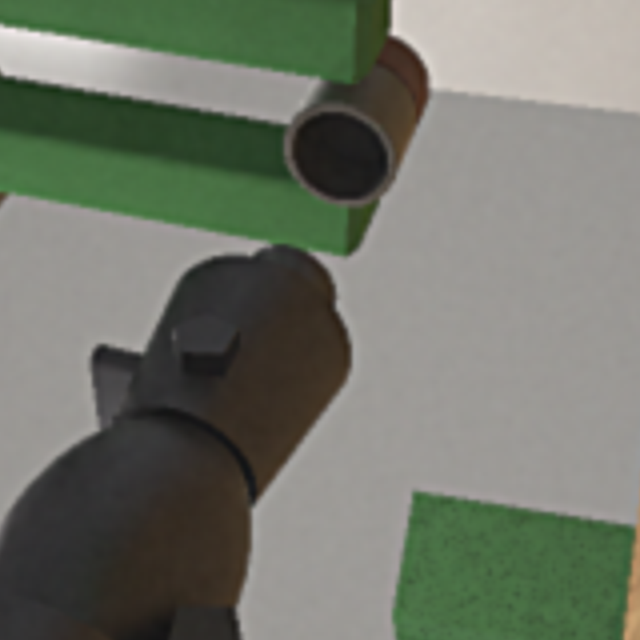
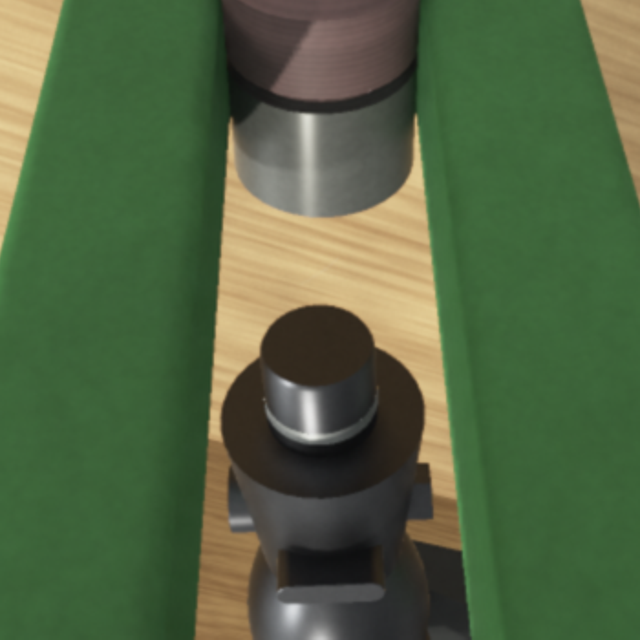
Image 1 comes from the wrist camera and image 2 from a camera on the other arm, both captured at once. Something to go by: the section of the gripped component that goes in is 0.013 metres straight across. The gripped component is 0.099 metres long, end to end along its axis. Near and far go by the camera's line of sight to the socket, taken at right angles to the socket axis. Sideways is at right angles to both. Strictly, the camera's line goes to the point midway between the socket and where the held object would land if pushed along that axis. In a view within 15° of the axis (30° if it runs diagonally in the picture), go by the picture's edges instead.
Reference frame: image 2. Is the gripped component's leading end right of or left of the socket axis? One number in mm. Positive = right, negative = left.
-1.2
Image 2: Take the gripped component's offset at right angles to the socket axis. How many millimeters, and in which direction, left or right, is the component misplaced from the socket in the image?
1.2 mm, left
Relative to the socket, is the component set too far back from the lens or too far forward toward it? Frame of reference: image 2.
Too far back from the lens, 1.5 mm.
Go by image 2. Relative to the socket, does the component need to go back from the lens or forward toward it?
Forward toward the lens, 1.5 mm.
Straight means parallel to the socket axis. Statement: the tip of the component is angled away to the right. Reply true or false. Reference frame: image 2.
false
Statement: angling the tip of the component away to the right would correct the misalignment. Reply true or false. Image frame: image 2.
true
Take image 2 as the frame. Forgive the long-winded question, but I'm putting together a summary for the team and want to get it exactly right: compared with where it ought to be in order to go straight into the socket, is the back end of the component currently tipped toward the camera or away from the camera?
Toward
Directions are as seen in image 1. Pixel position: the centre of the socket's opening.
(339, 157)
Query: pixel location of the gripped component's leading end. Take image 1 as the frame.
(291, 284)
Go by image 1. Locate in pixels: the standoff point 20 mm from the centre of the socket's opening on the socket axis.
(300, 235)
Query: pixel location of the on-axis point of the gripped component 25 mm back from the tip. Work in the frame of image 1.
(218, 406)
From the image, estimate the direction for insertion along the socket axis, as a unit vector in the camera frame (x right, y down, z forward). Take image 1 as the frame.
[0.27, -0.69, 0.67]
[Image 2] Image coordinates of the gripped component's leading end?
(316, 344)
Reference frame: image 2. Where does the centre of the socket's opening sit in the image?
(324, 158)
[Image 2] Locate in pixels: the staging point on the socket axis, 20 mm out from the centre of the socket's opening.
(326, 299)
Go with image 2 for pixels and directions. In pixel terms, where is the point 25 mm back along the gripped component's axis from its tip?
(328, 484)
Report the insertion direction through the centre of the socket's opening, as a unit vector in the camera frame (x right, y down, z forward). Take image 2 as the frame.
[-0.01, -0.77, -0.63]
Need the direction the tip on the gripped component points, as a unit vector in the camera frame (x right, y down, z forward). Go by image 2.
[-0.05, -0.80, -0.60]
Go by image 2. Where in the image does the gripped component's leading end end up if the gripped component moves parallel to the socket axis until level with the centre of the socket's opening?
(311, 148)
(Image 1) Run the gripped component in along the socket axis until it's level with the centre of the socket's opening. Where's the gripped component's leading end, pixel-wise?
(349, 166)
